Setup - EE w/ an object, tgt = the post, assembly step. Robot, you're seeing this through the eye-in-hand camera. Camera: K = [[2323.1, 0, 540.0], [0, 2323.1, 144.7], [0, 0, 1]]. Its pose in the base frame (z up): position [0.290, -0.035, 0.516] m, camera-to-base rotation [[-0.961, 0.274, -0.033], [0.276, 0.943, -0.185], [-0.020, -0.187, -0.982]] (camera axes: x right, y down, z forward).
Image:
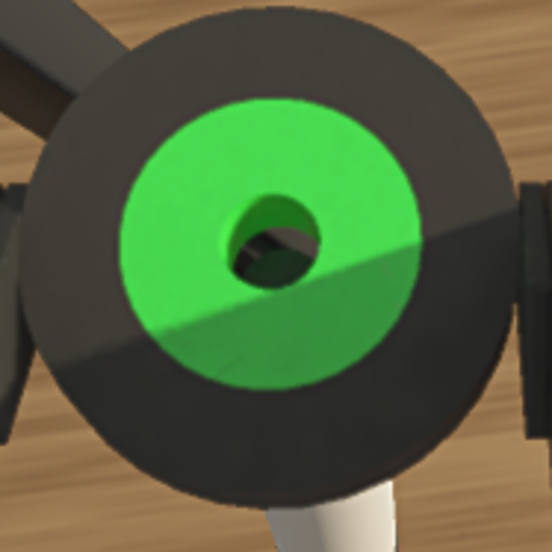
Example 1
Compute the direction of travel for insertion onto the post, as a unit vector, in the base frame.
[0.10, 0.13, -0.99]

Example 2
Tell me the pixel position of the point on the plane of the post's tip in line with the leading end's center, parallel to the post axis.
[284, 292]

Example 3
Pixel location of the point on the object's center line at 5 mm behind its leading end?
[275, 256]

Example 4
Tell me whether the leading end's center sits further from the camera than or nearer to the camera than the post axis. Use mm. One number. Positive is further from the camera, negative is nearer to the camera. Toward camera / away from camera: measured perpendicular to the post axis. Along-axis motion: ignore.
0

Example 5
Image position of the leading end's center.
[280, 272]

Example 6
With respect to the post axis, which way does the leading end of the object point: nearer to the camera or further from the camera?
further

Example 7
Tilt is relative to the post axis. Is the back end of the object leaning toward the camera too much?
Yes

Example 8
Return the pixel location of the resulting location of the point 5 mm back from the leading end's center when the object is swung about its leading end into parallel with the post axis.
[275, 253]

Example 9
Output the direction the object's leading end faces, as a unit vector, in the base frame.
[0.08, 0.09, -0.99]

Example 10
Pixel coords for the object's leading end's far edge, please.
[233, 53]

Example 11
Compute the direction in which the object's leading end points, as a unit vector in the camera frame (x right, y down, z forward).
[-0.04, 0.29, 0.95]

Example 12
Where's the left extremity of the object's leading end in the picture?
[43, 325]
